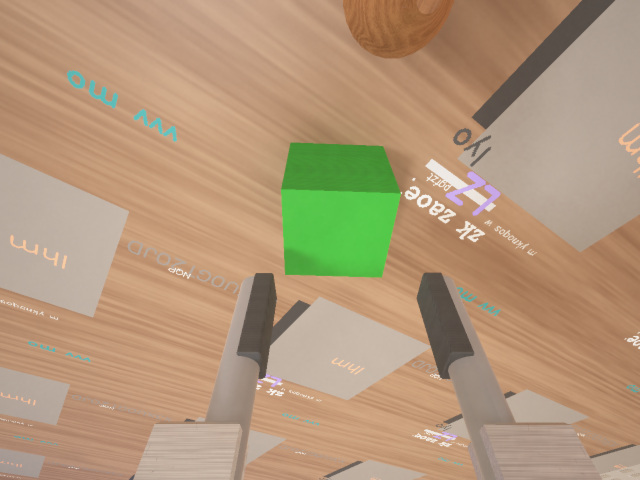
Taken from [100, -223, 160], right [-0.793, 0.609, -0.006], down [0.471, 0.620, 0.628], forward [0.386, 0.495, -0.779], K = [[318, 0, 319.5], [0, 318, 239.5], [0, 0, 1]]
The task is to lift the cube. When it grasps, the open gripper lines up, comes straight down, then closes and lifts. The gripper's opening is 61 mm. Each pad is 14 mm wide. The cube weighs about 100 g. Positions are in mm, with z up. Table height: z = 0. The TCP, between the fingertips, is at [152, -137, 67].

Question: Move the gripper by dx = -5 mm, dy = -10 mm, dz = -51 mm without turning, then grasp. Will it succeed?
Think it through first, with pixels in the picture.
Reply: Open fingertips: [279, 200] and [395, 199]
Their height above the table: 17 mm
Way in: clear.
The fingers overlap it by 32 mm from their tips.
Width at the pads: 48 mm
Once gripped, the pads press on it head-on.
Weight: about 100 g
Center of mass: [335, 208], 1 mm horizontally from the middle of where it's gripped
The pads can hold that.
Answer: Yes.

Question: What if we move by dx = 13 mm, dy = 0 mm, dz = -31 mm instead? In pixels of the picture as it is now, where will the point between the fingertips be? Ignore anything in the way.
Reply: [323, 251]

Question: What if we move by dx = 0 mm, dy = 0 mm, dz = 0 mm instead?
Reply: [347, 286]
